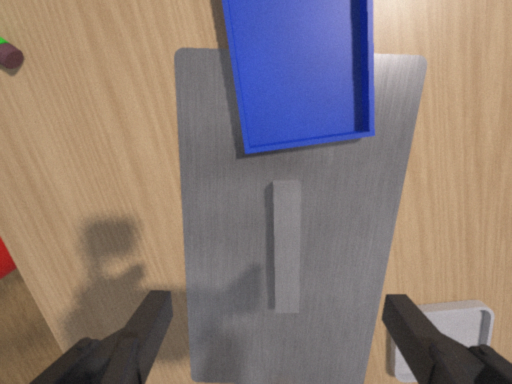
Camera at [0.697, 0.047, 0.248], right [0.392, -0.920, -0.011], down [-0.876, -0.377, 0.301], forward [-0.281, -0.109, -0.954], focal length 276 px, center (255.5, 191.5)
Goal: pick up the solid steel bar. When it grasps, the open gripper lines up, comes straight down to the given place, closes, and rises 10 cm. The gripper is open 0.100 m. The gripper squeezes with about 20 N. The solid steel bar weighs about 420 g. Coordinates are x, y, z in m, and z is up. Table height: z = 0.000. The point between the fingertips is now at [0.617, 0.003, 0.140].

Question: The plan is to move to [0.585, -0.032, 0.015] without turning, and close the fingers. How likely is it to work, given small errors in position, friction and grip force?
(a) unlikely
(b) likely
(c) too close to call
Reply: c

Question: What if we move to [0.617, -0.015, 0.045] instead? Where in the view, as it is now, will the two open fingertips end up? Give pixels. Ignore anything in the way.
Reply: [229, 230] and [352, 232]

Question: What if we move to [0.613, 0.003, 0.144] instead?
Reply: [166, 316] and [382, 319]

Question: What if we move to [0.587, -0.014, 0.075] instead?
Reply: [209, 282] and [344, 284]
